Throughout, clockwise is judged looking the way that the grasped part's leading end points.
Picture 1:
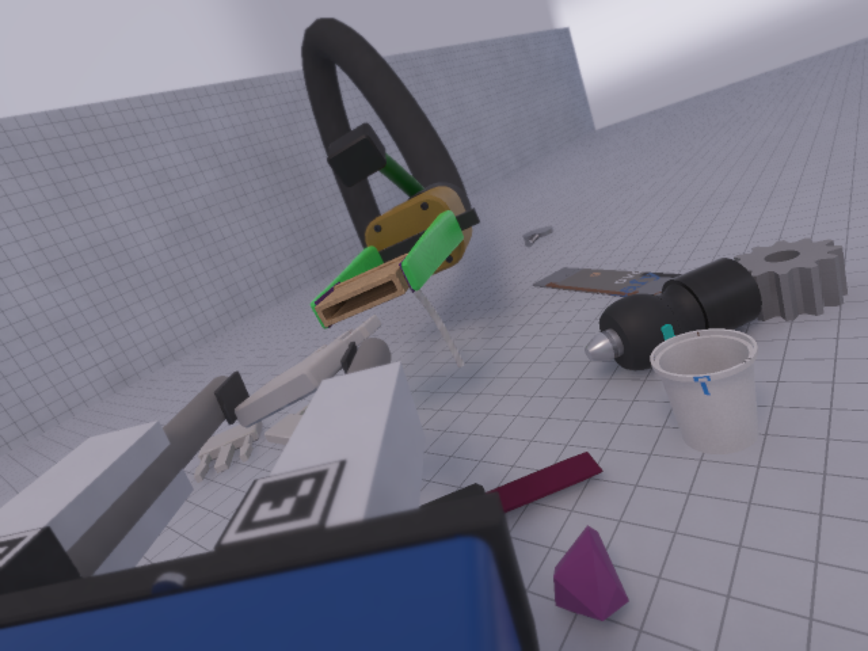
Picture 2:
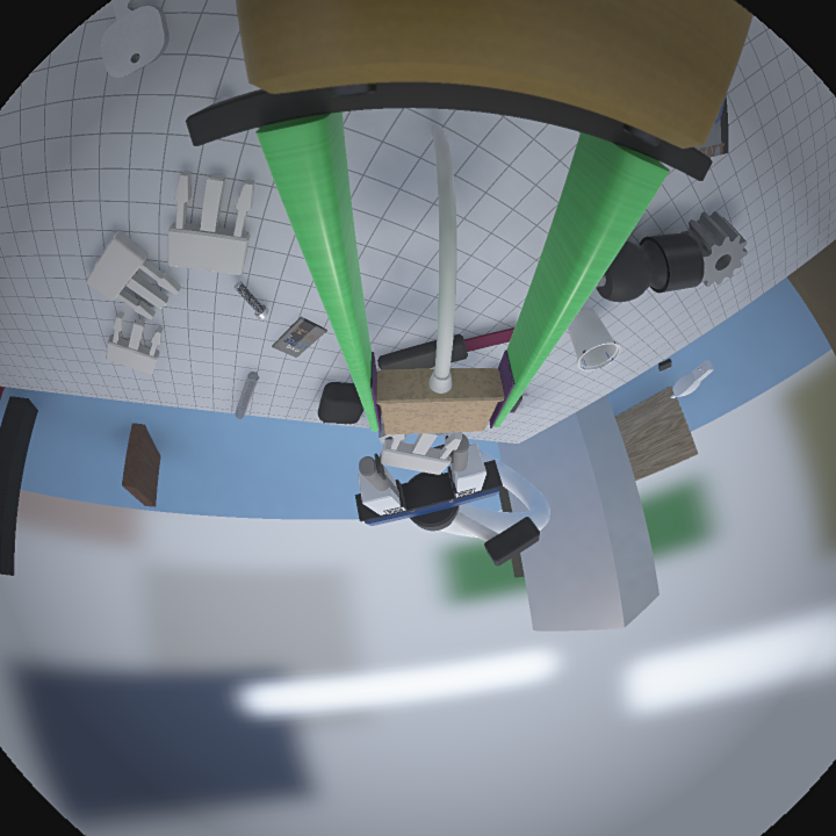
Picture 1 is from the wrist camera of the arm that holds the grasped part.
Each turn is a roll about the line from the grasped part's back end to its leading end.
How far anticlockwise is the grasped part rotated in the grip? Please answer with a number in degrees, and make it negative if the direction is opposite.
19
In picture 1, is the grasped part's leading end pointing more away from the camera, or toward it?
Away
